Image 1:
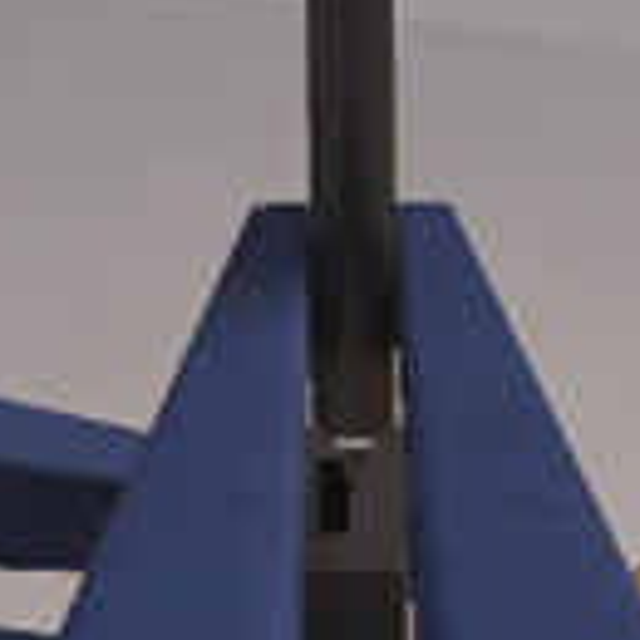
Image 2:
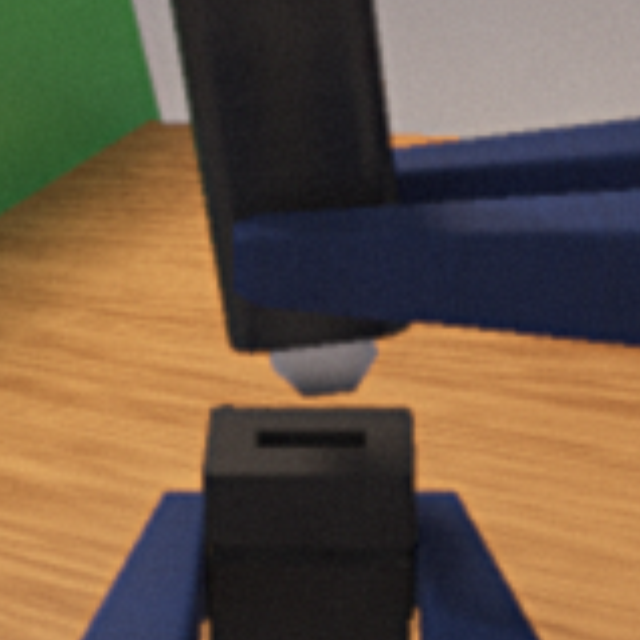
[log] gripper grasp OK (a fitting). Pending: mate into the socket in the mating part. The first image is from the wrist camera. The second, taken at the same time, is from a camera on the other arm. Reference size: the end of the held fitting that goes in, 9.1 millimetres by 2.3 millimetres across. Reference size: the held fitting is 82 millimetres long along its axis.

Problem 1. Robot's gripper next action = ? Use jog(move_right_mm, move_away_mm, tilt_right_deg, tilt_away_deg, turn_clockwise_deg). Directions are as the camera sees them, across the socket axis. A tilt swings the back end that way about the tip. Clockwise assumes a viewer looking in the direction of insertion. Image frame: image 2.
jog(-1.7, -1.7, 7, 0, 2)
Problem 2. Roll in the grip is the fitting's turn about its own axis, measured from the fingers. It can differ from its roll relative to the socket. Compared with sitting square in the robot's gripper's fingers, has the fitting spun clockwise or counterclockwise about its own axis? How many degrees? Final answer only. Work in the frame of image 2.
0°
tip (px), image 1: (354, 466)
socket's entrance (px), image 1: (332, 494)
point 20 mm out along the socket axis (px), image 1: (328, 256)
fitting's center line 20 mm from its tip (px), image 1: (351, 207)
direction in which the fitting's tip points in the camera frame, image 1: [0.01, 0.99, 0.16]
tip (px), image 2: (329, 392)
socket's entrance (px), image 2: (310, 438)
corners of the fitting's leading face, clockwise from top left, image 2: (303, 392), (355, 385), (355, 392), (304, 398)
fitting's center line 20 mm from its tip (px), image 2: (298, 180)
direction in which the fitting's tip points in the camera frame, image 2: [0.13, 0.91, 0.39]
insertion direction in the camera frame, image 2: [0.00, 0.92, 0.39]
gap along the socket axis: 3.6 mm
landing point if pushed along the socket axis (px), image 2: (329, 428)
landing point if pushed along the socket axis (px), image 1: (355, 508)
